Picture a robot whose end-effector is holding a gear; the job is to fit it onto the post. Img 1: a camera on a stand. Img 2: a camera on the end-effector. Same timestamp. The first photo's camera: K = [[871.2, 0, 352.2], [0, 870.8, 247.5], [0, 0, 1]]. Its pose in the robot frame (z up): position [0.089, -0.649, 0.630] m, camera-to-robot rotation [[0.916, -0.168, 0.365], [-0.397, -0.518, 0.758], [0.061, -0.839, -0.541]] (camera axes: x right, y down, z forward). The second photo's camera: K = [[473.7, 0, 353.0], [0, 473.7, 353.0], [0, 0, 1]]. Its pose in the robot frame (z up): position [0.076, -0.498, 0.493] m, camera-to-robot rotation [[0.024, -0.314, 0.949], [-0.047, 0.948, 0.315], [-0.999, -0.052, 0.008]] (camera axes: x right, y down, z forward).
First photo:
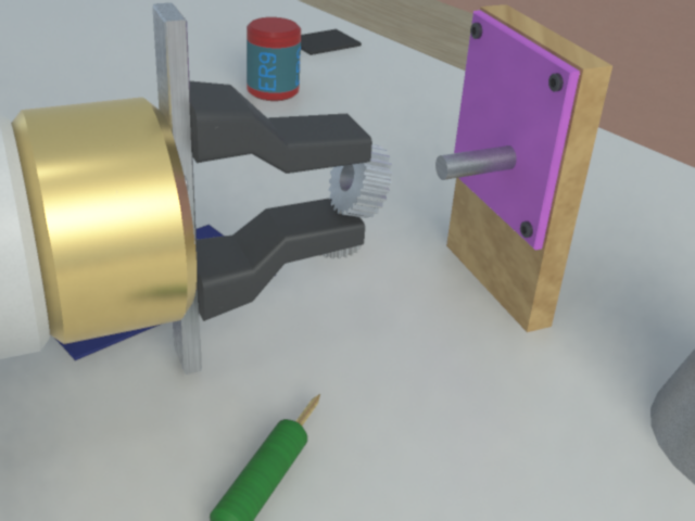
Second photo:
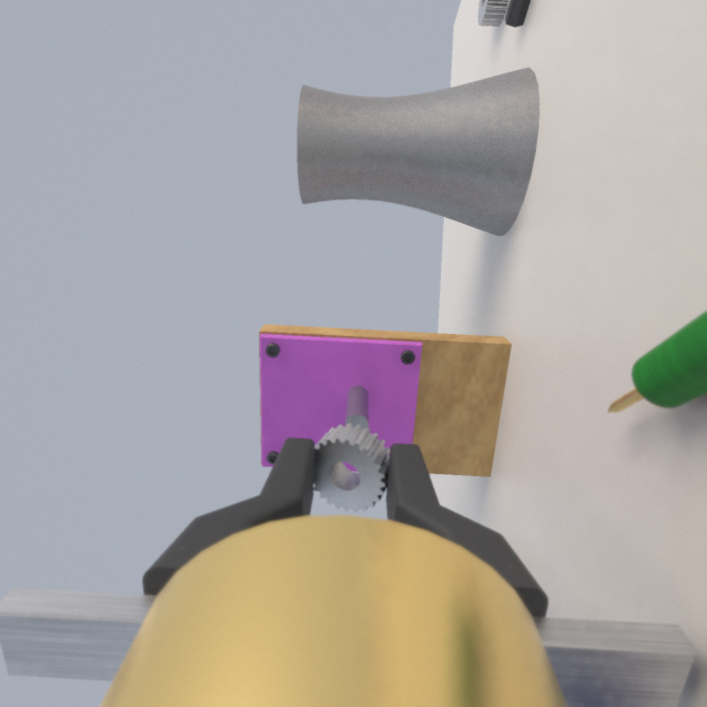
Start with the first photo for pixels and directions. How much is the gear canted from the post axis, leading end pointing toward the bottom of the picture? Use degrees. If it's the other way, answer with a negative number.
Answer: 17

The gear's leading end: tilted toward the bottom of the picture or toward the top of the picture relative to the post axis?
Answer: Down

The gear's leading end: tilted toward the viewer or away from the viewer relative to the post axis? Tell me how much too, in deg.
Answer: 8 degrees away

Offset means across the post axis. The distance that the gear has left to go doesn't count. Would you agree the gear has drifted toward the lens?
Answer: Yes

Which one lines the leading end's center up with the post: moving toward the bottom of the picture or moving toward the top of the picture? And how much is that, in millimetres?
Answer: 1 mm up
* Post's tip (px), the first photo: (441, 167)
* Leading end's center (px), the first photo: (372, 181)
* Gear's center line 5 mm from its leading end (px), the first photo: (359, 179)
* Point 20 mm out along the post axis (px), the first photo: (389, 175)
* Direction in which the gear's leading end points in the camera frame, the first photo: [0.86, 0.12, 0.49]
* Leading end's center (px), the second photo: (355, 459)
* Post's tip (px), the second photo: (356, 425)
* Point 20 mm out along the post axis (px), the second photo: (355, 453)
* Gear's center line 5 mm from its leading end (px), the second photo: (350, 467)
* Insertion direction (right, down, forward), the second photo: [0.02, -0.31, 0.95]
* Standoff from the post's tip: 27 mm
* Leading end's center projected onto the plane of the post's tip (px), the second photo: (357, 419)
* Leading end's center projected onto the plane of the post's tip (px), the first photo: (444, 170)

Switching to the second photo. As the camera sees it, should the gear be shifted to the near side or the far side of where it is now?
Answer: the far side

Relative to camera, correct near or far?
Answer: Far

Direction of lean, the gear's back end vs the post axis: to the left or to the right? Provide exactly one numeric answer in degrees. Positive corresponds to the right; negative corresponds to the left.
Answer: -19
